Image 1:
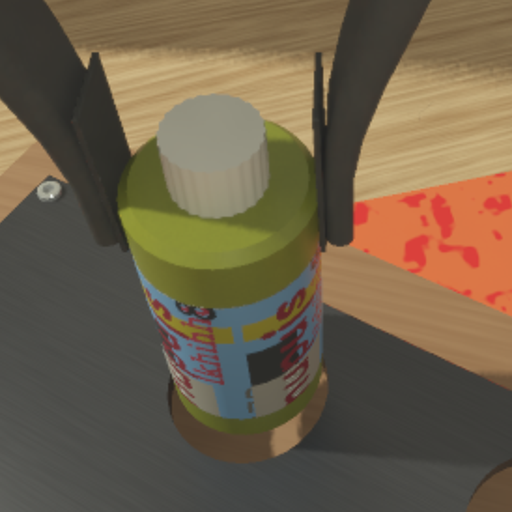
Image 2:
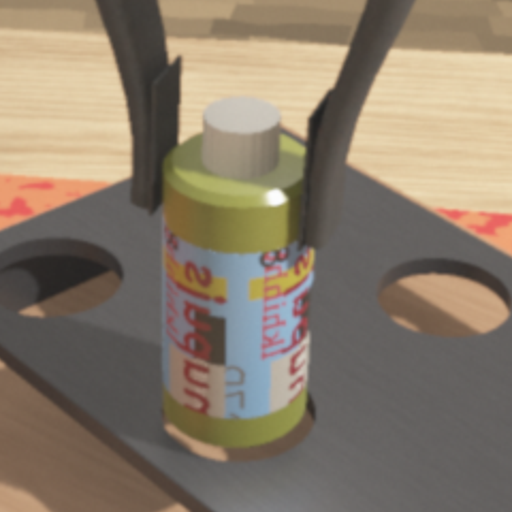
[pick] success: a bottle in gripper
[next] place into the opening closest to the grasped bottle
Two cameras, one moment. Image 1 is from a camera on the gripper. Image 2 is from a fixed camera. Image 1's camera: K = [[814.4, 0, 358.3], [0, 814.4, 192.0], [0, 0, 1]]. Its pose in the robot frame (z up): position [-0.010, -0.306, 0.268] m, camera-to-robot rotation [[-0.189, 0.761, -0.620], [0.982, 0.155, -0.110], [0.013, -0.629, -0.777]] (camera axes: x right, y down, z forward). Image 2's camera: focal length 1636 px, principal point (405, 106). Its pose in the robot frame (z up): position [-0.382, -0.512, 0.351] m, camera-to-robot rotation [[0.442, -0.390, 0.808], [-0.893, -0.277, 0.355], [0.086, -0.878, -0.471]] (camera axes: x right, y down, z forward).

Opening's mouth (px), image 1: (248, 384)
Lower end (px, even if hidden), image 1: (249, 367)
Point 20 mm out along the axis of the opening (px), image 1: (240, 345)
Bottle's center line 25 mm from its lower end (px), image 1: (240, 315)
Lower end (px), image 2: (234, 407)
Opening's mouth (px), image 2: (239, 410)
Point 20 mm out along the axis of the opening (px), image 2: (242, 347)
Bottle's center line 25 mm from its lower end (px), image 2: (236, 326)
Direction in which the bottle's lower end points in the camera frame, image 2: [-0.07, 0.88, 0.47]
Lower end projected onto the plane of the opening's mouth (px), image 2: (234, 417)
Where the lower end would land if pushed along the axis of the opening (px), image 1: (250, 373)
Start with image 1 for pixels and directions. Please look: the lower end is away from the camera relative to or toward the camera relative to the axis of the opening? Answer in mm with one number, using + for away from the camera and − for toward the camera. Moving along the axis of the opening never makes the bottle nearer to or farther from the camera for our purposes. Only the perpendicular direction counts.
3
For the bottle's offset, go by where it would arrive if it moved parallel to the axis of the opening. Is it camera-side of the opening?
No.
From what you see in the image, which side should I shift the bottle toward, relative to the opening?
The left
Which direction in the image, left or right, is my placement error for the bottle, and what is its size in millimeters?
Right, 1 mm
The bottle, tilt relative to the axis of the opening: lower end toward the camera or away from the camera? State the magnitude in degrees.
0.3° away
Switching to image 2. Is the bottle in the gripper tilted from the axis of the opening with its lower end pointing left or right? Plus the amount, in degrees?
0.9° right
